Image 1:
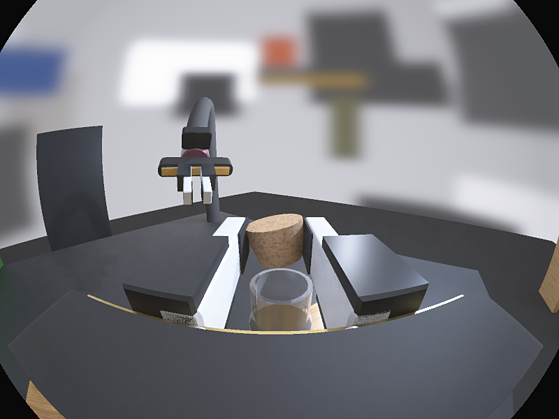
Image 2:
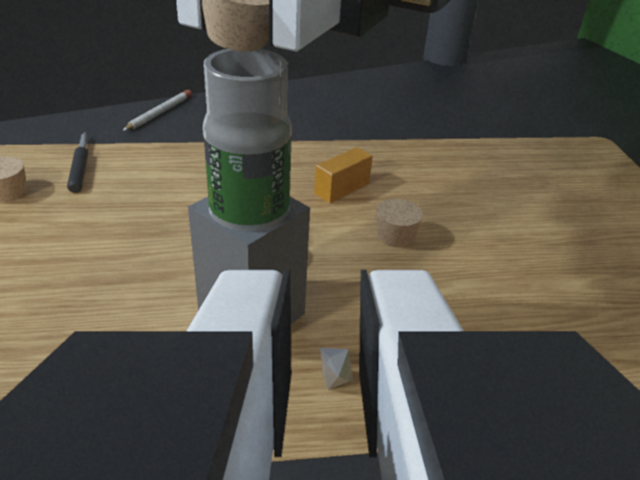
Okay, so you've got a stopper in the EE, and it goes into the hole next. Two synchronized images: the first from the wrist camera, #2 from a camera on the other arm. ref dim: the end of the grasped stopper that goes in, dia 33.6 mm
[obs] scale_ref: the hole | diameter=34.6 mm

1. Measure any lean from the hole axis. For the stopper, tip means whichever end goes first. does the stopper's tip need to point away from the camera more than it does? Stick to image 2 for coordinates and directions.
no
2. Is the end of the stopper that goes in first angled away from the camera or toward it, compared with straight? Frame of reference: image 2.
away
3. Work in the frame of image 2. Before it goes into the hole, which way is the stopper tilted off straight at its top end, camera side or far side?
Camera side
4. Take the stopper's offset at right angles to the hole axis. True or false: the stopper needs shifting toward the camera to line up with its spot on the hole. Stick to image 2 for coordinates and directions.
False
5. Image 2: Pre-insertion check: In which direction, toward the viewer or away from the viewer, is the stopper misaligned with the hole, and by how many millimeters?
Toward the viewer, 7 mm
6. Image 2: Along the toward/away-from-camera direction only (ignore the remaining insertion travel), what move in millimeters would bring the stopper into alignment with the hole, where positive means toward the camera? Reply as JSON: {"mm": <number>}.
{"mm": -7}
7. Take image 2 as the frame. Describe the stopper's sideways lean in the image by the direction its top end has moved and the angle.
Right, 7.8°
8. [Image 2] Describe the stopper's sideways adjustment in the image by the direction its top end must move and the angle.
Left, 7.8°
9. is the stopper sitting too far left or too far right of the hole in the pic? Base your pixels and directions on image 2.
too far left
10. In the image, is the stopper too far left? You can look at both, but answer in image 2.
Yes
